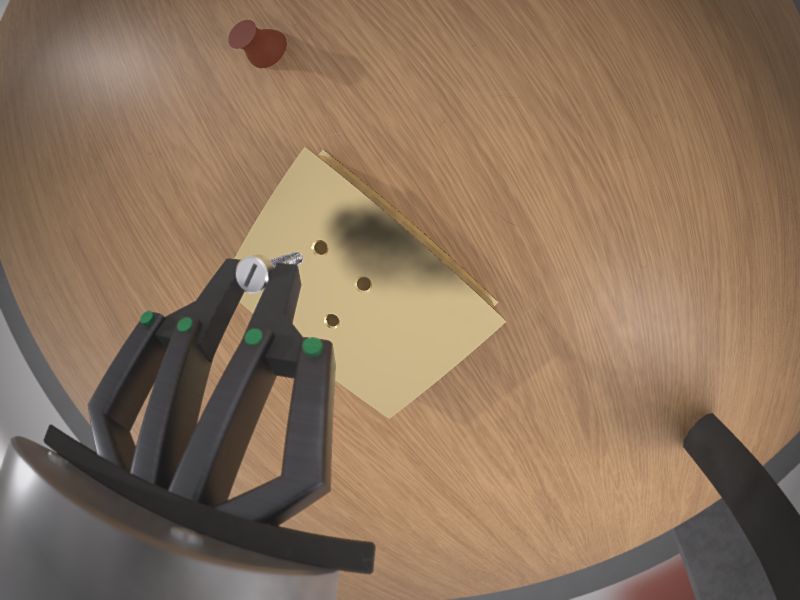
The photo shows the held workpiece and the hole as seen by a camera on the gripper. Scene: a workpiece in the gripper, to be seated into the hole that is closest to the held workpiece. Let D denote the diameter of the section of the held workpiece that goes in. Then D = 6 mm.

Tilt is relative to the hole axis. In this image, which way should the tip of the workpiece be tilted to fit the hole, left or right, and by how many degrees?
Right, 5.1 degrees

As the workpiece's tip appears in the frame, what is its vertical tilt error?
Tip tilted down

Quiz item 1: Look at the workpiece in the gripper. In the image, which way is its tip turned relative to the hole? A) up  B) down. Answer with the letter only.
B

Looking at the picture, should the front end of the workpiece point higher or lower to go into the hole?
higher

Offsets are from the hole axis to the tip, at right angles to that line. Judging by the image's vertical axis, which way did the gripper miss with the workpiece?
Up

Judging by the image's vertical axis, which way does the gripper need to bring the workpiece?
Down

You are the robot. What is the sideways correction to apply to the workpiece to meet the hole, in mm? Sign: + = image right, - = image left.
-1 mm
